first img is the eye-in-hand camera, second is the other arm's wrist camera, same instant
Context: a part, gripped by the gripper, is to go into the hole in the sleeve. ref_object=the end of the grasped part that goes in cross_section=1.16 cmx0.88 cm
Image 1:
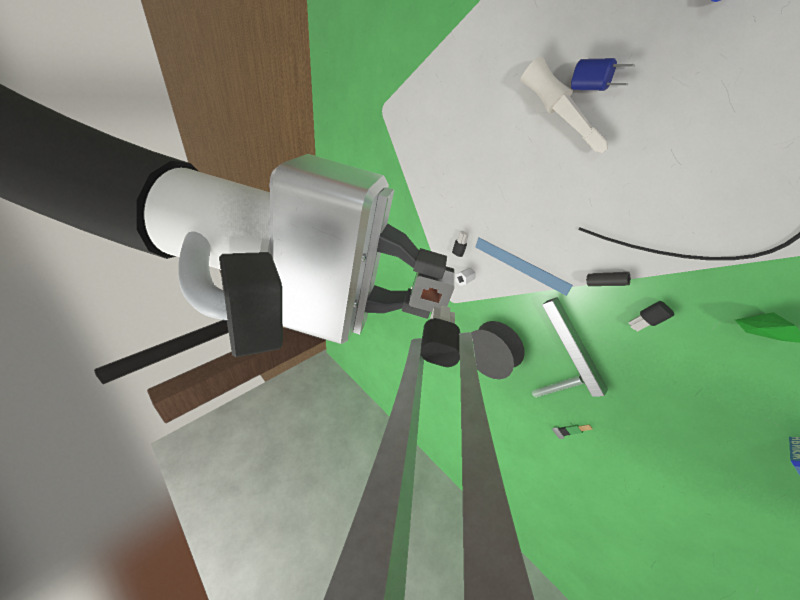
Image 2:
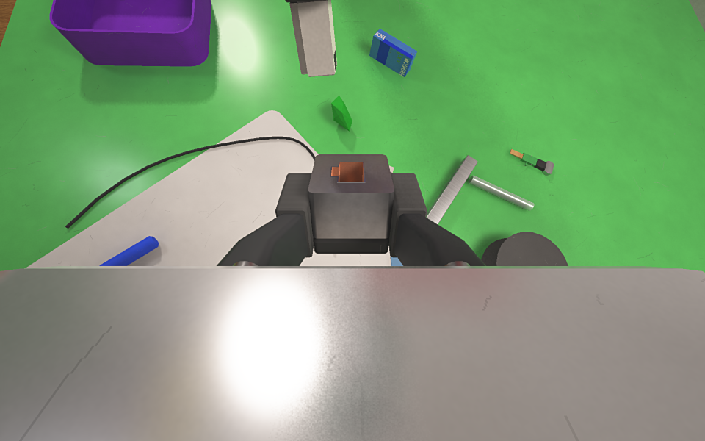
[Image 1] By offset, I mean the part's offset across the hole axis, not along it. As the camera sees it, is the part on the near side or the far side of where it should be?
the near side
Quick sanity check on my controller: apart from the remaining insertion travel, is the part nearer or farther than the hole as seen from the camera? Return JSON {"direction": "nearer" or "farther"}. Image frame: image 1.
{"direction": "nearer"}
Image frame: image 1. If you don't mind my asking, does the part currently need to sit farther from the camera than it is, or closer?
farther
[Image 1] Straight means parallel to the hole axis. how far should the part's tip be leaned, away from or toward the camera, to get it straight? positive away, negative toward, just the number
-5°
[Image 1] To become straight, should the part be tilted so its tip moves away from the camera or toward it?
It should be tilted so its tip moves toward the camera.
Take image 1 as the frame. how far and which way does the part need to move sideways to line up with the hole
7.4 mm left
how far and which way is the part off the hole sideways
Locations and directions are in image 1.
7.4 mm right
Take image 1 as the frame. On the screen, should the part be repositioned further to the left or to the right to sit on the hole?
It should be repositioned further to the left.
